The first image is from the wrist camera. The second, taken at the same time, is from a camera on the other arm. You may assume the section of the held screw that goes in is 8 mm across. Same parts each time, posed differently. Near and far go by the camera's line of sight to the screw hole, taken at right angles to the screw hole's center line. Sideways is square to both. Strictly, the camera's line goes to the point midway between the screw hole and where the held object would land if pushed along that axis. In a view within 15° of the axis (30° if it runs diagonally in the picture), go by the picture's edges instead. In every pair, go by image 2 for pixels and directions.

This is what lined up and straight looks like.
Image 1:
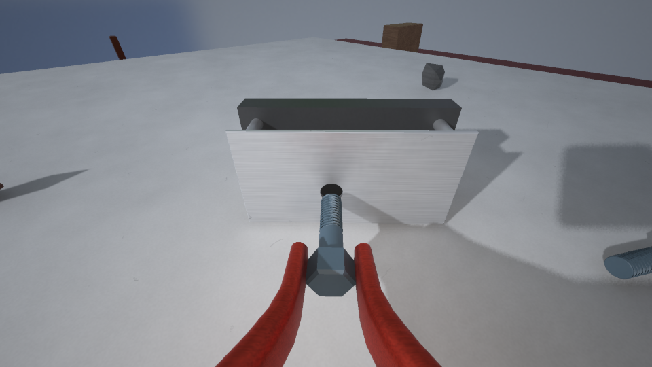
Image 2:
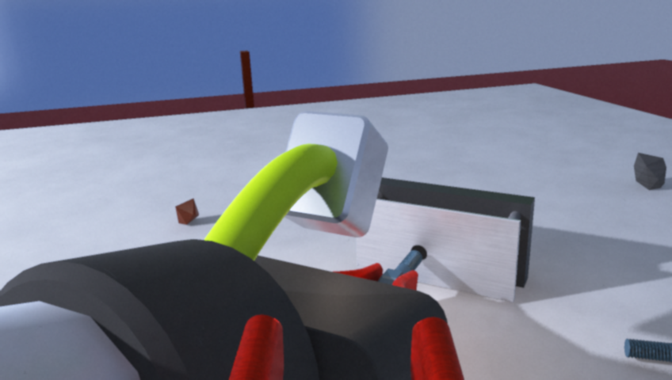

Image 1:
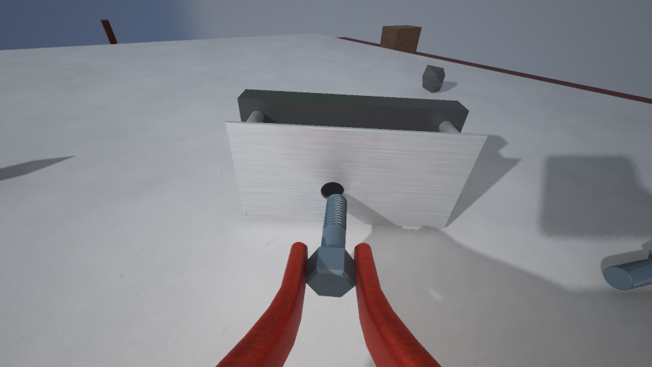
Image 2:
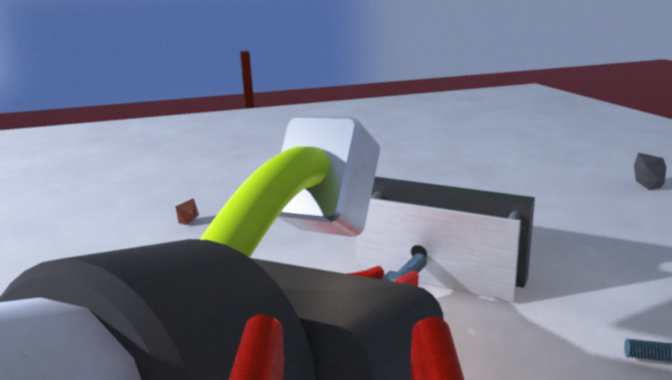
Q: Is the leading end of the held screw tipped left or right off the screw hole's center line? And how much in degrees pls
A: Right, 4 degrees
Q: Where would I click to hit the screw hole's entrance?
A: (418, 252)

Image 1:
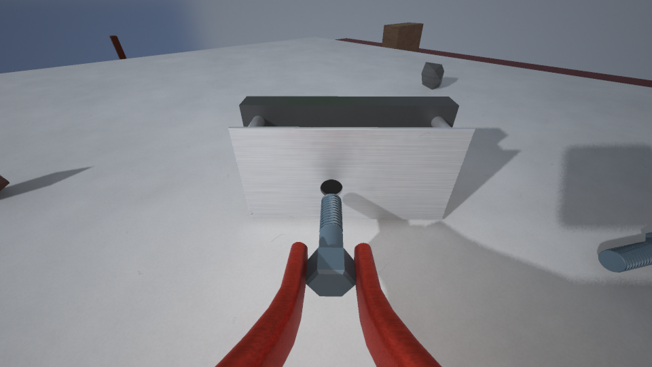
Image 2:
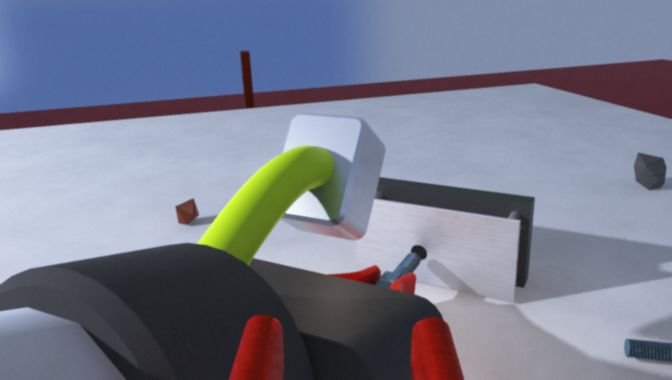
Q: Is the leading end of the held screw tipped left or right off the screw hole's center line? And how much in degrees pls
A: 0 degrees
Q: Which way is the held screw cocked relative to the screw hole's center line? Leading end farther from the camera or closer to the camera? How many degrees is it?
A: 0 degrees
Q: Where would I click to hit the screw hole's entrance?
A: (418, 252)

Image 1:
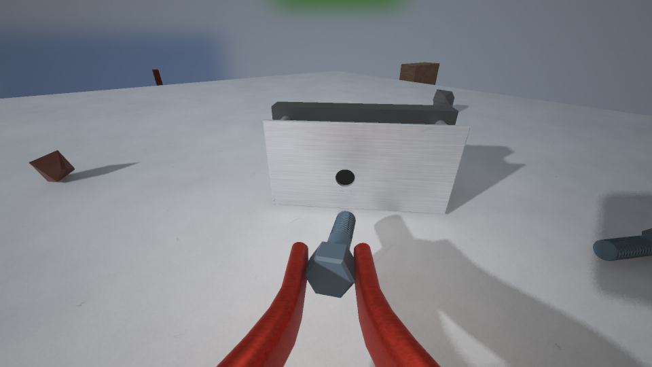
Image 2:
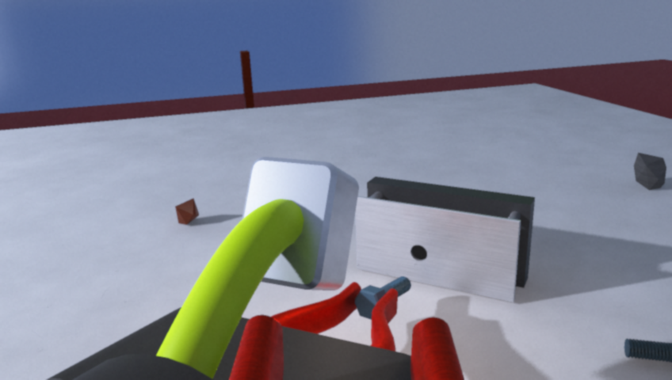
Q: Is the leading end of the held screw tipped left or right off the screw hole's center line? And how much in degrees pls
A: Right, 11 degrees
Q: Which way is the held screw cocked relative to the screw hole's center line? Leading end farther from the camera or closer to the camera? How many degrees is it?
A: Farther, 5 degrees
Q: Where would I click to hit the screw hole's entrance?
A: (418, 252)
